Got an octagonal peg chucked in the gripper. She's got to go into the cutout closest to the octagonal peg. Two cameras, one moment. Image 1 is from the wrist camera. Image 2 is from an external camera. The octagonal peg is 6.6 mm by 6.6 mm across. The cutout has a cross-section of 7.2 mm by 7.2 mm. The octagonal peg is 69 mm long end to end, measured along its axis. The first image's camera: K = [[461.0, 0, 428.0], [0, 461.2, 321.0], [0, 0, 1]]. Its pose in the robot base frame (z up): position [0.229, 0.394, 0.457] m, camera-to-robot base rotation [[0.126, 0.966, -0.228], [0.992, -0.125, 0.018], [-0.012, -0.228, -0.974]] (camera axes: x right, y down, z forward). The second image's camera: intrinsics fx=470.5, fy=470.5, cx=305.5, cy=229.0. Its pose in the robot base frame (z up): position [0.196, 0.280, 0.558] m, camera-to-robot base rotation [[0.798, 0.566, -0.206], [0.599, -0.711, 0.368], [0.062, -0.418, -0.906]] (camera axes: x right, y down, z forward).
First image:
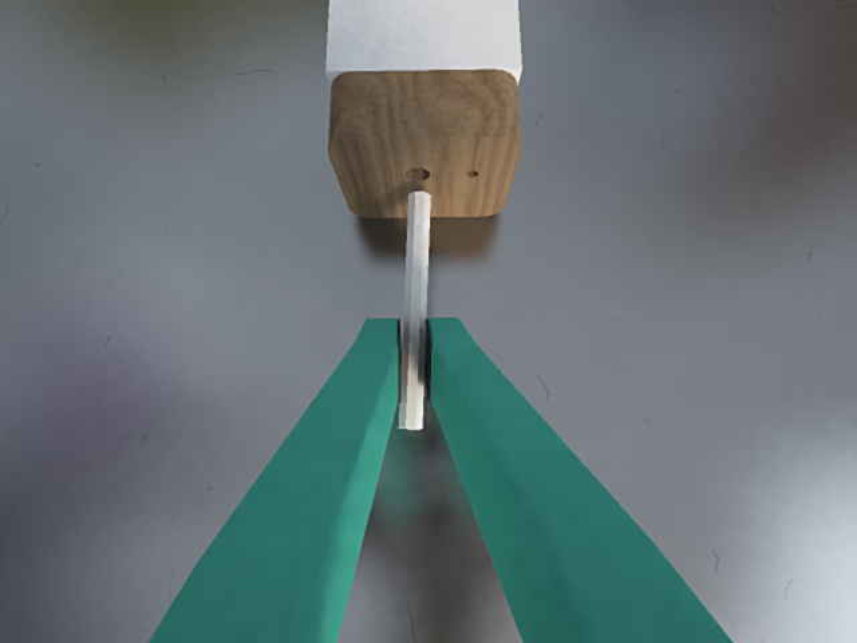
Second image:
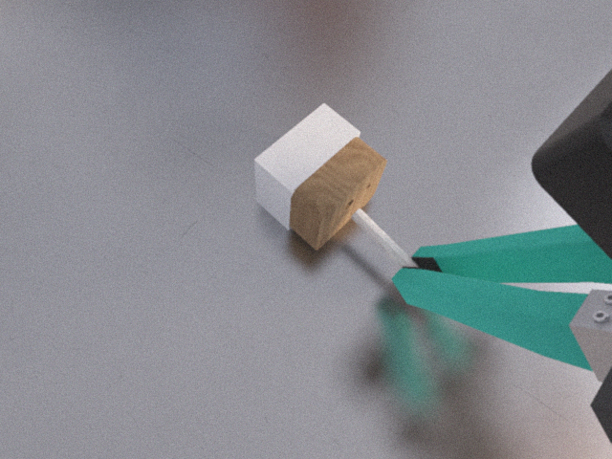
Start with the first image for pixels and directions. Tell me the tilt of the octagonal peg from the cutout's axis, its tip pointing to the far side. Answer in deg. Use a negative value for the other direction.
-4
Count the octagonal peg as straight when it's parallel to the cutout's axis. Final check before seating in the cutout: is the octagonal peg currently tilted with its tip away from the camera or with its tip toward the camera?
It is tilted with its tip 4° toward the camera.
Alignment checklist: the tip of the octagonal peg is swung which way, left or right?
right
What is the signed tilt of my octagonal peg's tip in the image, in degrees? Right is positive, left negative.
2°
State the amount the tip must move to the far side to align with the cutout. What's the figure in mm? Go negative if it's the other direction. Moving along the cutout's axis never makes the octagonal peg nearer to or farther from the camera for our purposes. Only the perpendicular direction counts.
-3.6
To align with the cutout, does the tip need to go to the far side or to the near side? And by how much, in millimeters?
Near side, 3.6 mm
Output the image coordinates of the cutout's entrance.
[417, 174]
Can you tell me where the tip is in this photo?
[419, 195]
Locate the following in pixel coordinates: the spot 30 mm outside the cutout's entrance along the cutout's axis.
[417, 269]
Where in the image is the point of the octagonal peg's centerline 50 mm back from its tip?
[413, 359]
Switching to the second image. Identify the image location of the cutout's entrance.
[349, 204]
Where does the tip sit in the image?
[355, 213]
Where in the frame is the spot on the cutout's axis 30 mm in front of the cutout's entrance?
[391, 240]
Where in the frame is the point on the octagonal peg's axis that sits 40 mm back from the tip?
[408, 265]
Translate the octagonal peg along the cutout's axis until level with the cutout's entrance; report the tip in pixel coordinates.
[348, 207]
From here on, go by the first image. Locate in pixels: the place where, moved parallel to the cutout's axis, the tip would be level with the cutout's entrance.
[419, 181]
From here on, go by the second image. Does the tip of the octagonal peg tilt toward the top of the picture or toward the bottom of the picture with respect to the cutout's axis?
Up
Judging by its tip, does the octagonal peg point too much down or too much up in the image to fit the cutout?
up
